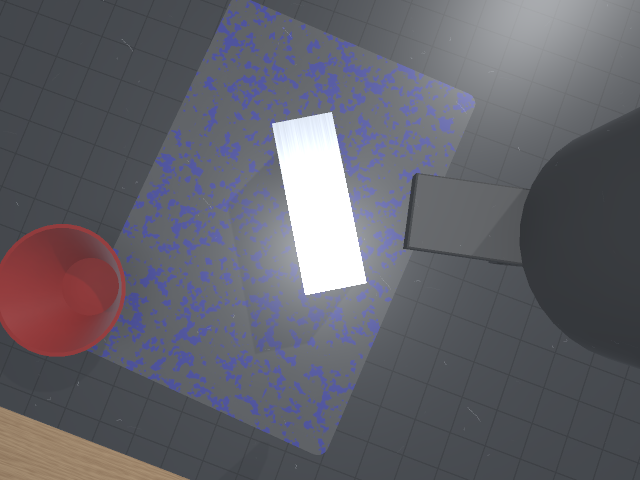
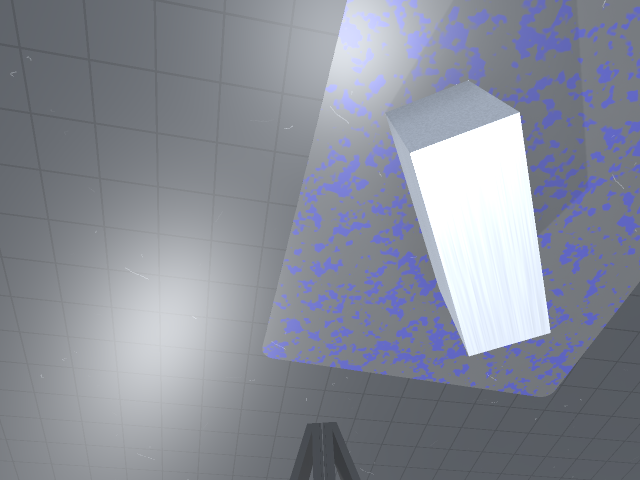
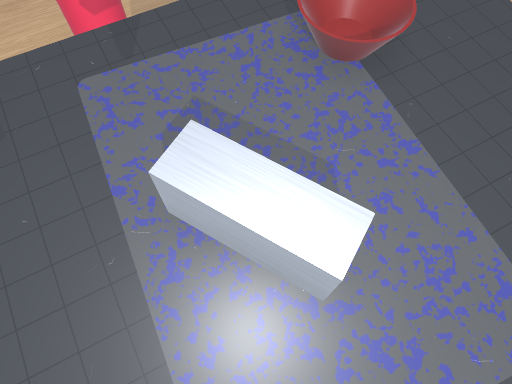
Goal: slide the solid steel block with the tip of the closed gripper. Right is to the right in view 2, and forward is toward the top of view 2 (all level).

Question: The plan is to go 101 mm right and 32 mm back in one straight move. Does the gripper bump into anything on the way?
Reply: No.
